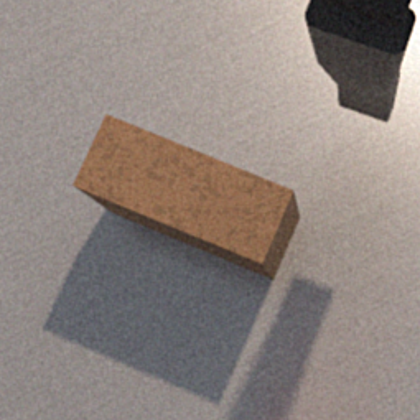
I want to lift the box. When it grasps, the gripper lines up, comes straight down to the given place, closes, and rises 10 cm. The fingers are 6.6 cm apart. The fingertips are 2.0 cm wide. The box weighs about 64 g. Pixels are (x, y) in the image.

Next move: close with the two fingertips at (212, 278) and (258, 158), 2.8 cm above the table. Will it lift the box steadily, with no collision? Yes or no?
Yes
